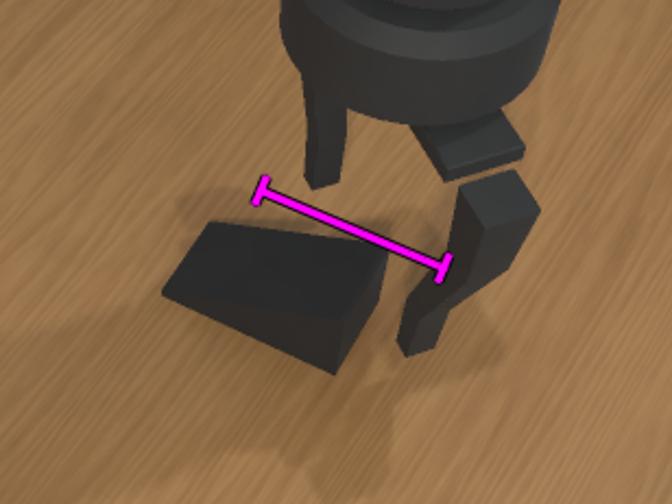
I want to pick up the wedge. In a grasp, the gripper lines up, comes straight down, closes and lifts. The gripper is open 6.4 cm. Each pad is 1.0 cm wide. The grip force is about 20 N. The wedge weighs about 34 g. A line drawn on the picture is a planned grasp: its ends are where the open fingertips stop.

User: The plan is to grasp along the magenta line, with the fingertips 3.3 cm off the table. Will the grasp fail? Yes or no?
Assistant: Yes
